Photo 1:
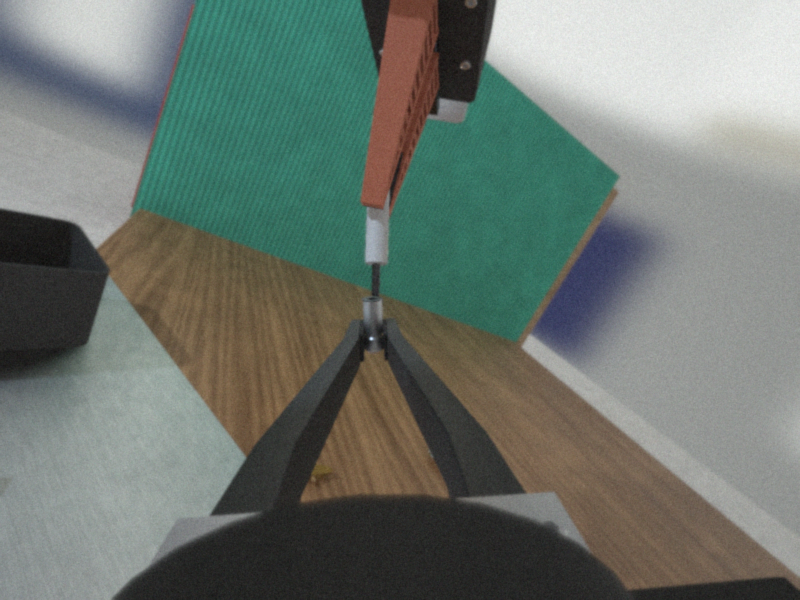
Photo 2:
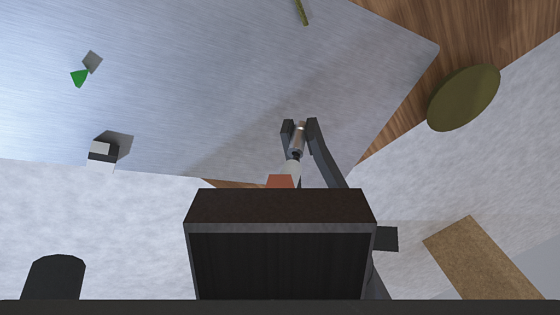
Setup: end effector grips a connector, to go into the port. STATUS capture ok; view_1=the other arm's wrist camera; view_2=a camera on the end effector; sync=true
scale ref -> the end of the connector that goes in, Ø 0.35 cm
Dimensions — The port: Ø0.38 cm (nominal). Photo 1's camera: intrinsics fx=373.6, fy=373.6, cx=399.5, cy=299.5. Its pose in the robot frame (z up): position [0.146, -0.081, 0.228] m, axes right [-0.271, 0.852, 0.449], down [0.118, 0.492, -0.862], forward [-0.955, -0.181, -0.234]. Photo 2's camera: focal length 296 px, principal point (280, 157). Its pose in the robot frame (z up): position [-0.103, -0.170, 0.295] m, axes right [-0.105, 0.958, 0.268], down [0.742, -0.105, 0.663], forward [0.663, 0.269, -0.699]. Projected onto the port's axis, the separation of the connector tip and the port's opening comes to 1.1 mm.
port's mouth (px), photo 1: (372, 298)
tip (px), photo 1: (375, 296)
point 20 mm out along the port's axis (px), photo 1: (370, 251)
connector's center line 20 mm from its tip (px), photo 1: (376, 249)
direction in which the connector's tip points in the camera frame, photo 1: [-0.02, 1.00, -0.10]
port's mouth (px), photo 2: (295, 153)
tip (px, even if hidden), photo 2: (297, 155)
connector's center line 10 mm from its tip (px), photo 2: (294, 164)
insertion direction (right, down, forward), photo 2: [0.21, -0.73, 0.65]
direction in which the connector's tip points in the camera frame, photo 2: [0.22, -0.45, 0.87]
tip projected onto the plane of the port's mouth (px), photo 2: (297, 153)
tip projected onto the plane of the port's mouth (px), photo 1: (375, 298)
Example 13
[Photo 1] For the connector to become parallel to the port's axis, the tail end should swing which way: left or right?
left
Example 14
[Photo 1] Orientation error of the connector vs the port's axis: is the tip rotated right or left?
left
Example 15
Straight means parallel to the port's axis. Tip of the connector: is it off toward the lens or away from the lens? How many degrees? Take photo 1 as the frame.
Toward the lens, 20°
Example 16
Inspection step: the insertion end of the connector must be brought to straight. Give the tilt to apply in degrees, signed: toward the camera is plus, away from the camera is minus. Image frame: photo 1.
-20°
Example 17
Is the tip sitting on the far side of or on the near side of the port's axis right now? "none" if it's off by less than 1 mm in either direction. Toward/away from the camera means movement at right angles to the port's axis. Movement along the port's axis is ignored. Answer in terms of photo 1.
none
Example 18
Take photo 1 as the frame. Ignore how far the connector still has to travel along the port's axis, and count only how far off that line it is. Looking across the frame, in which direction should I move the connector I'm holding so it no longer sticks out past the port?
To the left.
